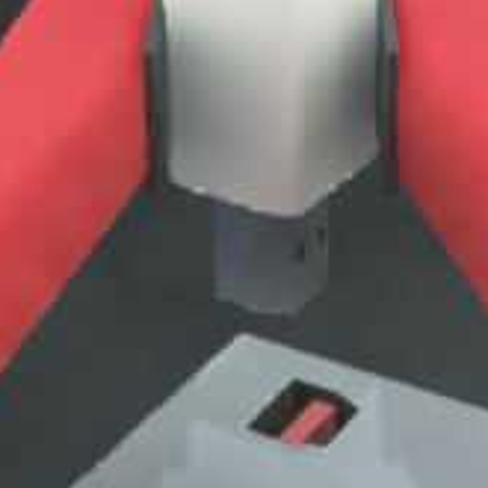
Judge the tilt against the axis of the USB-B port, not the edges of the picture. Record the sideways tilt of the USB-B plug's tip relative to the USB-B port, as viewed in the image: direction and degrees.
Left, 2°

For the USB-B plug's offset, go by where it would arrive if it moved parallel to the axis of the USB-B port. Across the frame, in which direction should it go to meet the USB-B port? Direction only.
right

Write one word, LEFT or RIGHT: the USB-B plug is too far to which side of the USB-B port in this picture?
LEFT

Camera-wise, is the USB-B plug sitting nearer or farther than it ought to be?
farther

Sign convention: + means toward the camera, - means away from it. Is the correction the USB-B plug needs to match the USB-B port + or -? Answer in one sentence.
The correction is +.
